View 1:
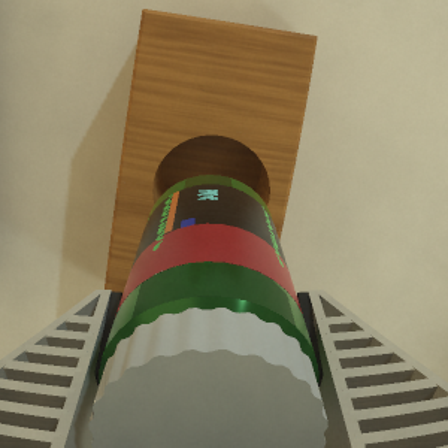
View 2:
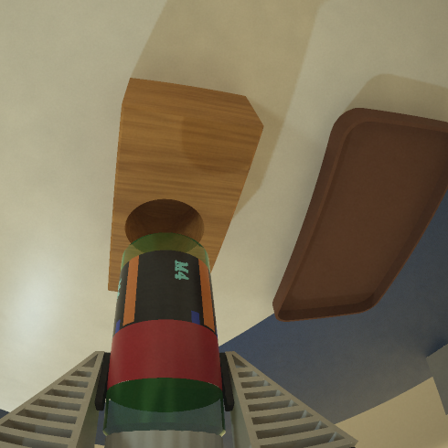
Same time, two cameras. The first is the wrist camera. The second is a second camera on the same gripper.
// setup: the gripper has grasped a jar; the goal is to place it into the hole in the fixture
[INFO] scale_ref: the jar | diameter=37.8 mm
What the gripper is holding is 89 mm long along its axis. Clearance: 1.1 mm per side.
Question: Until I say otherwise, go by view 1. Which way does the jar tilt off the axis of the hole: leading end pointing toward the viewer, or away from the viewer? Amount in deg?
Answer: 0°
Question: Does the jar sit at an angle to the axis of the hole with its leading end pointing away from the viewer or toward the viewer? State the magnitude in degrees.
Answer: 0°
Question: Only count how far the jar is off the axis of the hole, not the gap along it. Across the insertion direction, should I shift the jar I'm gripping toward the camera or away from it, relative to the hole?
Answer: I should shift it toward the camera.
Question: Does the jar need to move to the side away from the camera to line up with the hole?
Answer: No
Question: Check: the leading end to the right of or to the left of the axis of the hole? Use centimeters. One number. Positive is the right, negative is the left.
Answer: 0.0
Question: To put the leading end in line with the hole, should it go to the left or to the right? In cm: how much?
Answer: 0.0 cm
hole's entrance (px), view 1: (211, 192)
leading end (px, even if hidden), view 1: (210, 233)
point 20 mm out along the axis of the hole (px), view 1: (211, 211)
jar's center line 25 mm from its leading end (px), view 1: (209, 268)
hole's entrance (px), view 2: (164, 230)
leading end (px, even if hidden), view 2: (165, 260)
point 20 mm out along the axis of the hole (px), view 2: (164, 260)
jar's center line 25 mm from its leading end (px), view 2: (165, 308)
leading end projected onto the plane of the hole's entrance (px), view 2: (165, 222)
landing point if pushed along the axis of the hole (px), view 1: (210, 206)
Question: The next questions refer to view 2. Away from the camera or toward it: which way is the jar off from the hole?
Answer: toward
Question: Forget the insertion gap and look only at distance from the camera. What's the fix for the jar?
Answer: Move it away from the camera.
